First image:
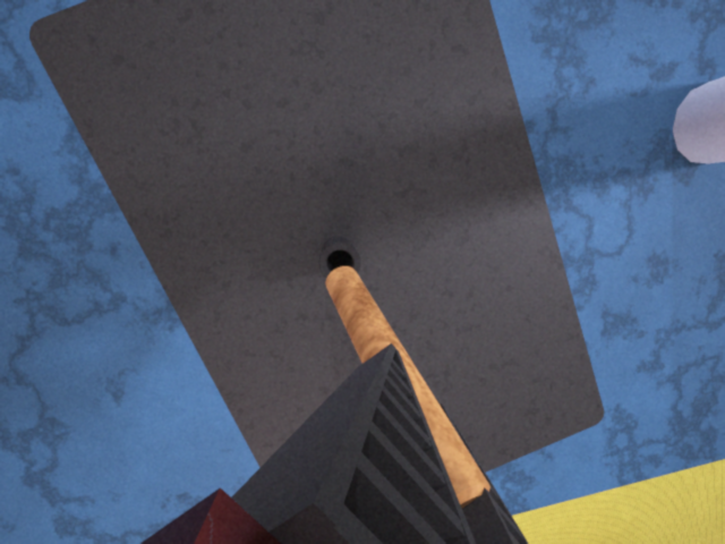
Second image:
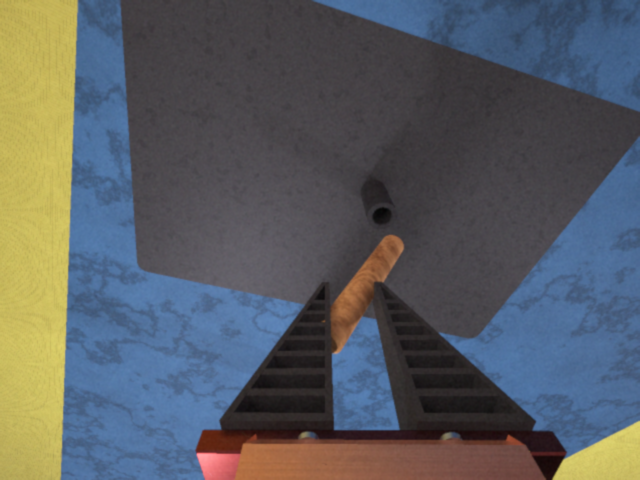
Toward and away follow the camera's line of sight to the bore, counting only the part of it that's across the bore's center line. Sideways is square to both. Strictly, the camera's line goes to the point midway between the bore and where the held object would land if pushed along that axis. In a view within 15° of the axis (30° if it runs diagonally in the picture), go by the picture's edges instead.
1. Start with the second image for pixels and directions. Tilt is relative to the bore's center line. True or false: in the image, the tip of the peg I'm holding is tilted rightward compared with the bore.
True

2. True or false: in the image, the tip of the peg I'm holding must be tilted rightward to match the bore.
False

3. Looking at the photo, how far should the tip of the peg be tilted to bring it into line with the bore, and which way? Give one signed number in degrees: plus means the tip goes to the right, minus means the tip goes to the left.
-25.5°

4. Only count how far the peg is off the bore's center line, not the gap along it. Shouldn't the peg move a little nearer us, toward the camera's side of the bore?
No

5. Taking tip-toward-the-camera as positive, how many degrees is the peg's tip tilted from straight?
-14.0 degrees
